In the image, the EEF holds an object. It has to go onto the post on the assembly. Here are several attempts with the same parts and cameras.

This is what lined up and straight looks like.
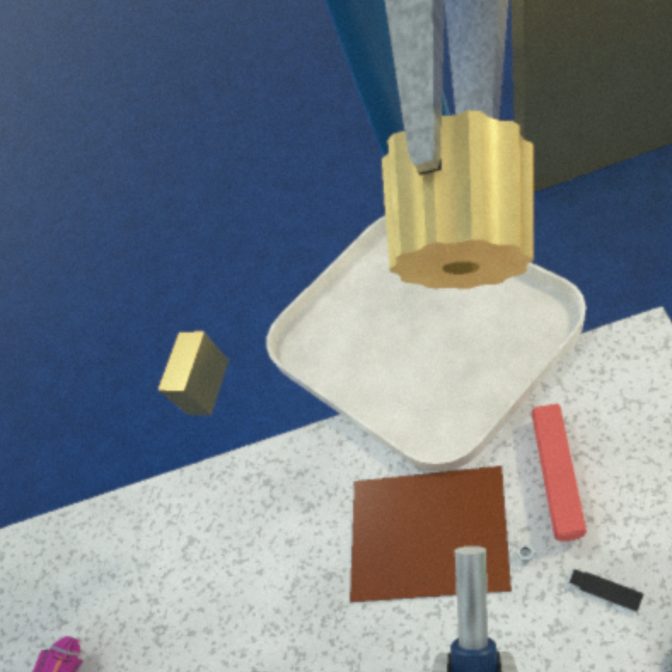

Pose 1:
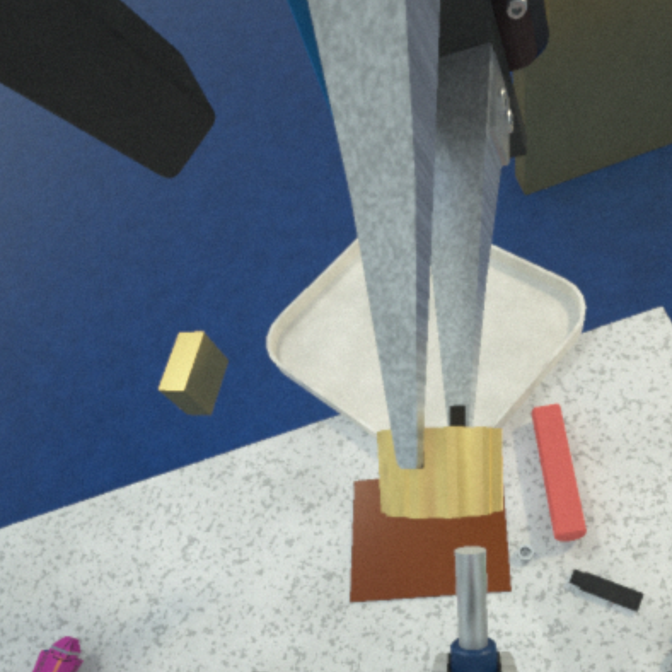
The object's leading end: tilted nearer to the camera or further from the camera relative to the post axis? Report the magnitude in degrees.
3 deg nearer
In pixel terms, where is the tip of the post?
(470, 550)
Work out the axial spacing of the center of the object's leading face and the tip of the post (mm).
10.3

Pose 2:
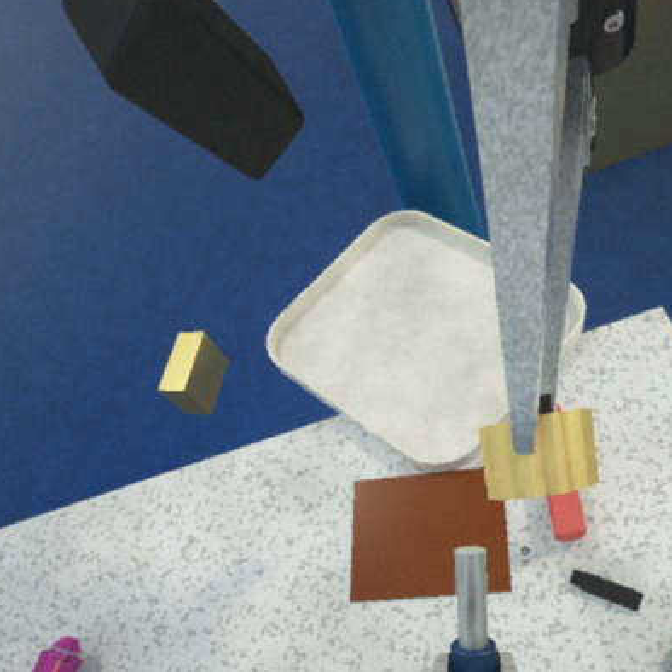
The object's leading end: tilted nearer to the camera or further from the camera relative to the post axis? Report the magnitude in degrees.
2 deg nearer
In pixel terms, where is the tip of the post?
(470, 550)
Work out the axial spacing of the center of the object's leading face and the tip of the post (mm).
12.7

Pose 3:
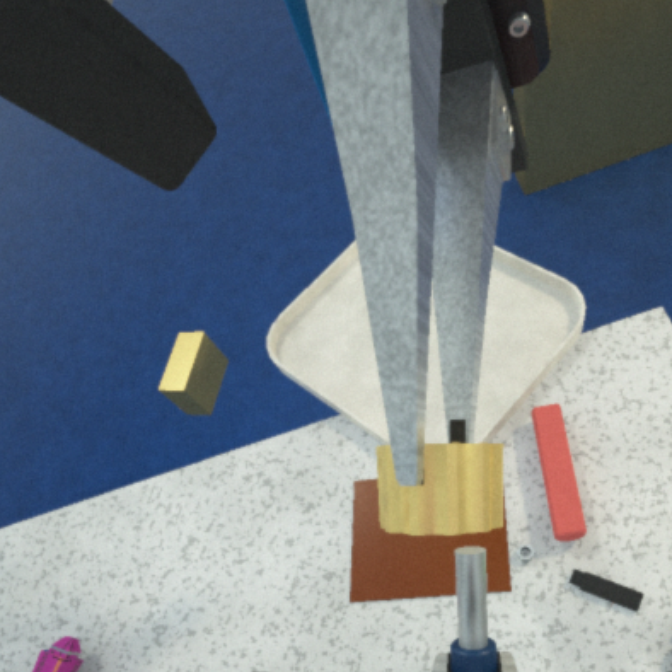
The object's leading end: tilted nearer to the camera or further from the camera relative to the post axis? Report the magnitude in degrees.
3 deg nearer
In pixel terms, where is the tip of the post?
(470, 550)
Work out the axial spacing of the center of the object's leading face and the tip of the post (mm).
6.5

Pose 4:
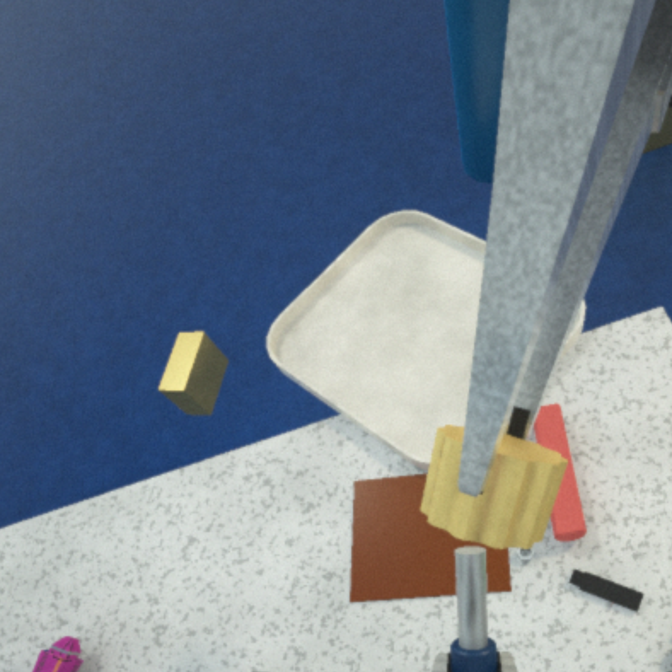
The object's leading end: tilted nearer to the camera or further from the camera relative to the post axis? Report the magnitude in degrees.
9 deg further
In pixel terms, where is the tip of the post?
(470, 550)
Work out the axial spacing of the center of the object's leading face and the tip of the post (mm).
7.6

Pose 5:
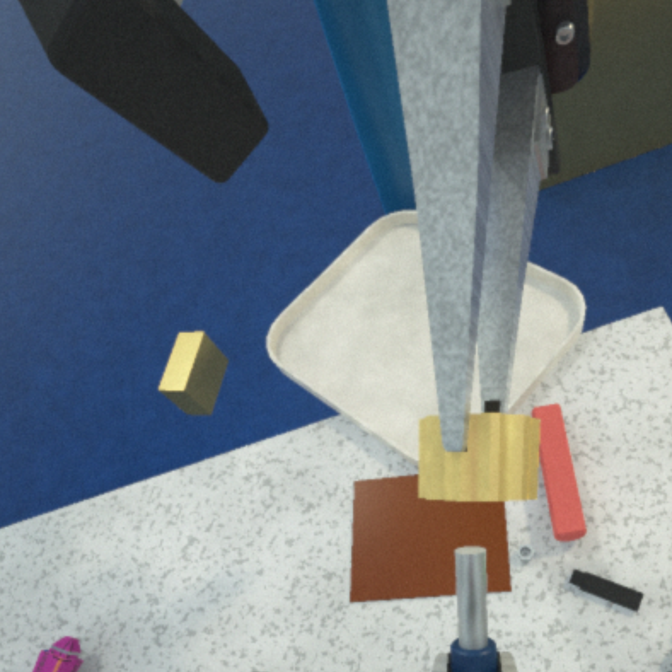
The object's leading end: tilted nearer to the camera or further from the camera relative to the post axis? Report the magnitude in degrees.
5 deg nearer
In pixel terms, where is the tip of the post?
(470, 550)
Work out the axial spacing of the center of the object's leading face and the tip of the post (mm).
12.6

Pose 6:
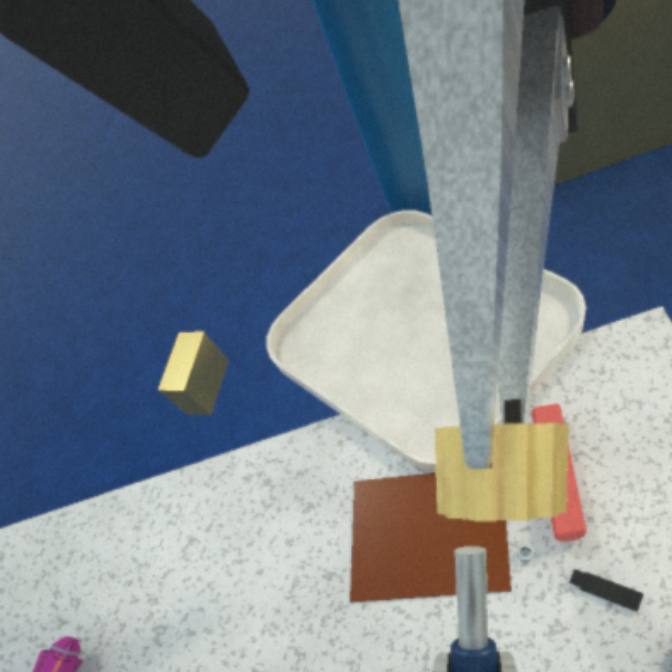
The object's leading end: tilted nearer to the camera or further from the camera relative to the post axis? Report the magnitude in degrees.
2 deg nearer
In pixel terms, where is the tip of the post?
(470, 550)
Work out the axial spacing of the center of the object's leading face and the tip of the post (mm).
10.6

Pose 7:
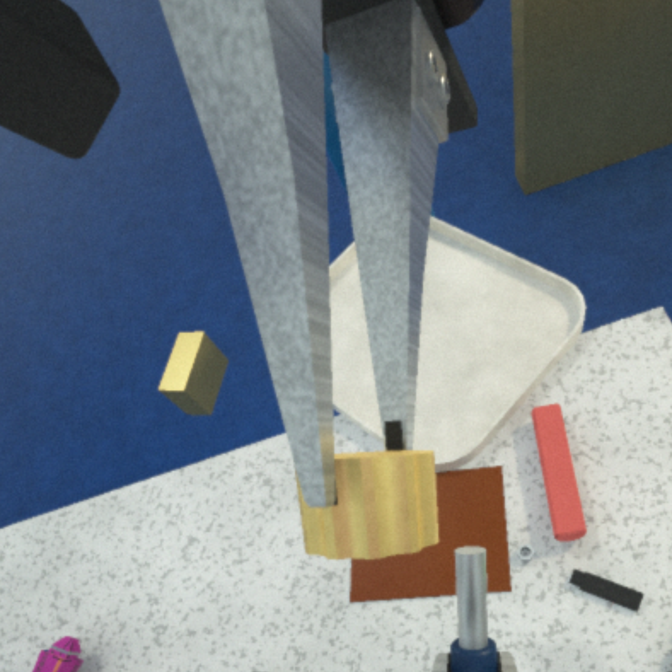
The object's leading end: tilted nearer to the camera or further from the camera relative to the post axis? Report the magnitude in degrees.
0 deg
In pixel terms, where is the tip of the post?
(470, 550)
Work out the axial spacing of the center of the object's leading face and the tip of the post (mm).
5.5
